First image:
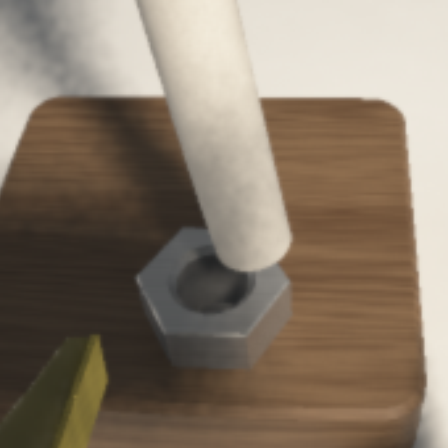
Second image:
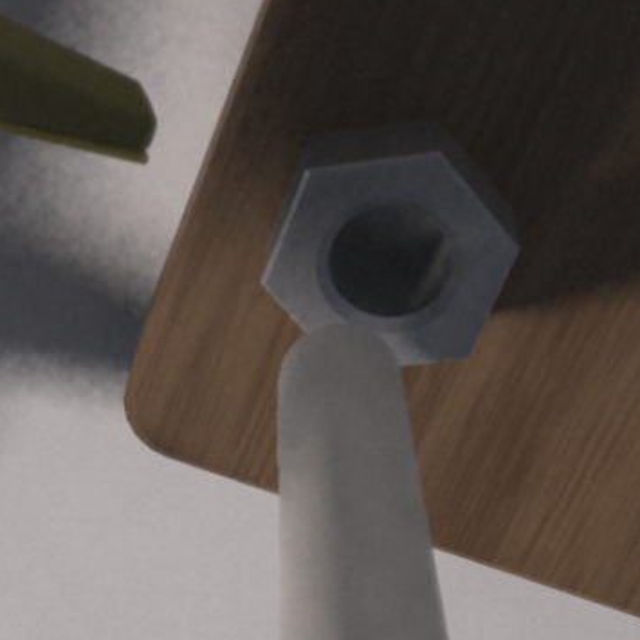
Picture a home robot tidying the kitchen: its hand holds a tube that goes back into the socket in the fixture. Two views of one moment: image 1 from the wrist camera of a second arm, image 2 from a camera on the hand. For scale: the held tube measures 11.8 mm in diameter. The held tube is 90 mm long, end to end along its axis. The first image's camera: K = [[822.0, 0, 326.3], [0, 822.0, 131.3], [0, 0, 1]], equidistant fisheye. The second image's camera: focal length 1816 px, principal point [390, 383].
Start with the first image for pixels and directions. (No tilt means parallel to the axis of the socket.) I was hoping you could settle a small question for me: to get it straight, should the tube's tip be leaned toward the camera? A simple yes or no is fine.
No

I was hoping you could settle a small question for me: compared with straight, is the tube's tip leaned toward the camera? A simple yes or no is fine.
Yes

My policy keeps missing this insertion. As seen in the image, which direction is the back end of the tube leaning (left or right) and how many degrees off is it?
Left, 7 degrees

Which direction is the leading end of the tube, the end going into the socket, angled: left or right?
right

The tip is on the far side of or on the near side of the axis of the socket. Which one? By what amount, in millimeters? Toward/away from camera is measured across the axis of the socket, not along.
Near side, 3.4 mm

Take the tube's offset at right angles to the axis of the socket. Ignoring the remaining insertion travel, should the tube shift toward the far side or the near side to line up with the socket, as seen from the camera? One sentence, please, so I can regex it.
It should shift toward the far side.

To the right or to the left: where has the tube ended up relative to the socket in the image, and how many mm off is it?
To the right, 7.3 mm

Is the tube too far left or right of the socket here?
right
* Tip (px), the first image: [253, 241]
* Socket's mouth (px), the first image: [211, 278]
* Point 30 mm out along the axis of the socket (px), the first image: [191, 147]
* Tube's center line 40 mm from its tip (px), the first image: [193, 25]
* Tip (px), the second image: [340, 381]
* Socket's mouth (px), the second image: [389, 267]
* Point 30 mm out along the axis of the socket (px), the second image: [388, 411]
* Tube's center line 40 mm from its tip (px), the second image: [357, 571]
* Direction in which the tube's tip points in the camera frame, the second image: [-0.06, -0.36, 0.93]
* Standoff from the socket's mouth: 12.1 mm
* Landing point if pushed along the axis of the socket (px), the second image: [343, 326]
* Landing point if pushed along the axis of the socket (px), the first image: [257, 289]

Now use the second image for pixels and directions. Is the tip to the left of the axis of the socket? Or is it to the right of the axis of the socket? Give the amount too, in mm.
Left, 4.5 mm

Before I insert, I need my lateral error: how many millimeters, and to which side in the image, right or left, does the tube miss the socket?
4.5 mm, left

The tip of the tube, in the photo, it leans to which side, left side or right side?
left

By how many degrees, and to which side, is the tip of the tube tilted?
3° to the left
